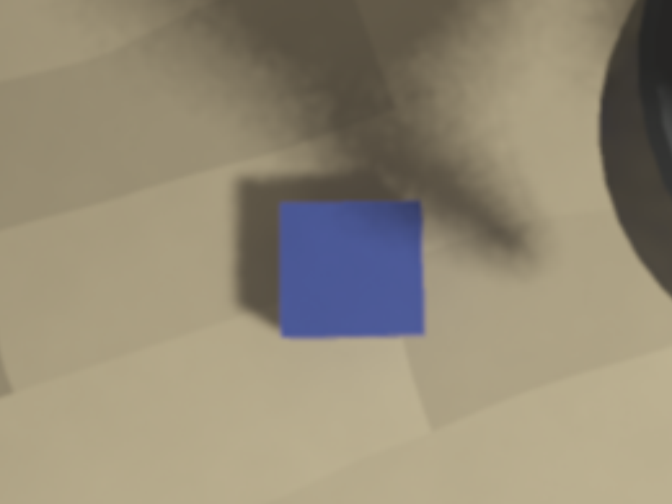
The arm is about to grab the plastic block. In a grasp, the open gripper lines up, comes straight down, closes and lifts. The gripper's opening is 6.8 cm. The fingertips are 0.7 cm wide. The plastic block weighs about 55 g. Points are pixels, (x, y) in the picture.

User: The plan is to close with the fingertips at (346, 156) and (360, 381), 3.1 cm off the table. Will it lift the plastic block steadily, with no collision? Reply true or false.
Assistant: true
